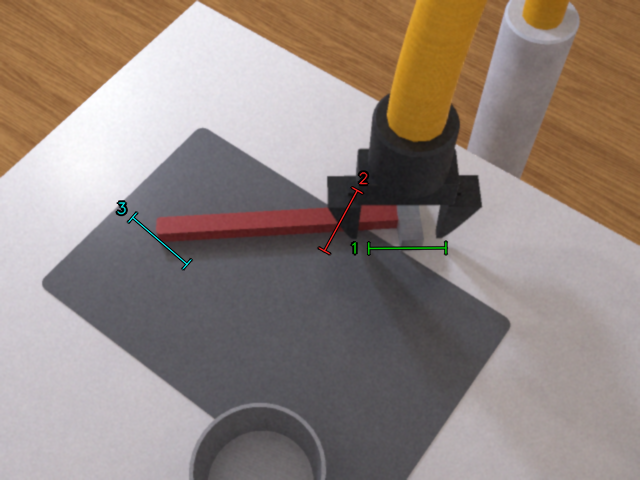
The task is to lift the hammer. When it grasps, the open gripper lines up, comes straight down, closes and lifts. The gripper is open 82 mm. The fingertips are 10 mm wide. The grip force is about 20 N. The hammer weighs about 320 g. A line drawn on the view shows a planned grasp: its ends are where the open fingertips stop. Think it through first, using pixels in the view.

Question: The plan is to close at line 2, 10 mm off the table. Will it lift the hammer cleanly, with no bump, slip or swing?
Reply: Open fingertips: (324, 250) and (357, 190)
Way in: clear.
The fingers overlap it by 7 mm from their tips.
Width at the pads: 29 mm
Once gripped, the pads press on it about 25° from head-on.
Weight: about 320 g
Center of mass: (387, 217), 47 mm horizontally from the middle of where it's gripped
That's more twist than the pads can resist.
Answer: No.
